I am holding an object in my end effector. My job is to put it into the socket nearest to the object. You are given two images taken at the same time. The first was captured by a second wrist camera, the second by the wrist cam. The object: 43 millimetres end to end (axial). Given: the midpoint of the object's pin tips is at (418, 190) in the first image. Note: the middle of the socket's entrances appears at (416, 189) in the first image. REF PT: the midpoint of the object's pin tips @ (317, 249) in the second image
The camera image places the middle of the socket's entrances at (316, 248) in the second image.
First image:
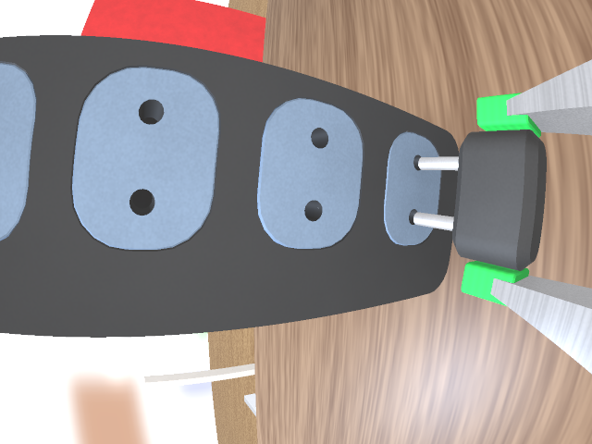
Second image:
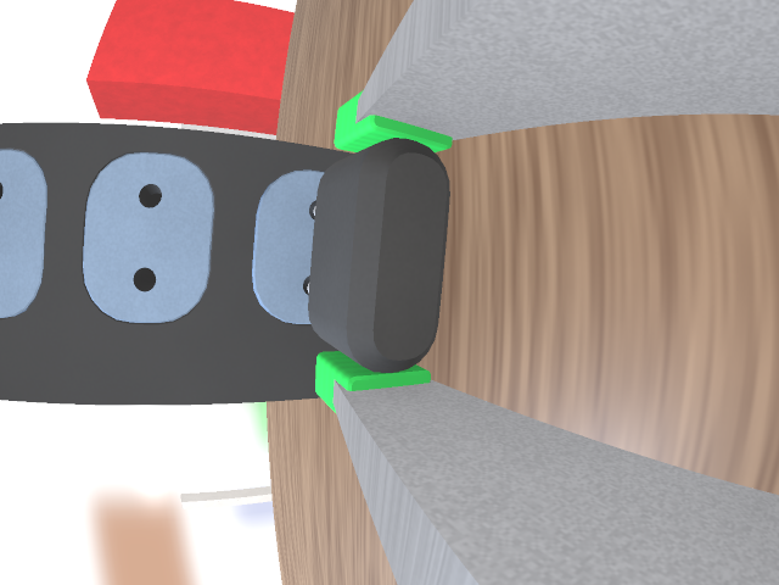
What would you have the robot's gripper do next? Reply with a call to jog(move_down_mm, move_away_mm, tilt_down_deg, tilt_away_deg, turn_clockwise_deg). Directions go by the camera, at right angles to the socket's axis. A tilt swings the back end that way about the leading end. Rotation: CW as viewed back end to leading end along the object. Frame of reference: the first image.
jog(-0.3, -0.1, 0, 0, 0)
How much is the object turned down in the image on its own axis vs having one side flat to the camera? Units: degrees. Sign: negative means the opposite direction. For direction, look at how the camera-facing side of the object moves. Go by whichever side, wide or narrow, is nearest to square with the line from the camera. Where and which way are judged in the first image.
-3.5
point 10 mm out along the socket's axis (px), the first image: (439, 191)
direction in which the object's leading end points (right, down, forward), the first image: [-0.49, -0.13, 0.86]
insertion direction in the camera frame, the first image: [-0.49, -0.13, 0.86]
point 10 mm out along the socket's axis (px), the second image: (330, 248)
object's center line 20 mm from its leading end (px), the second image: (350, 252)
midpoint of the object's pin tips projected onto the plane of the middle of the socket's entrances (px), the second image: (316, 249)
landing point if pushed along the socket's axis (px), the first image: (416, 190)
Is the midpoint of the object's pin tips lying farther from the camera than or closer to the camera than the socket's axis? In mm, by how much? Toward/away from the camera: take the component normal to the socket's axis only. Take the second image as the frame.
0.1 mm farther
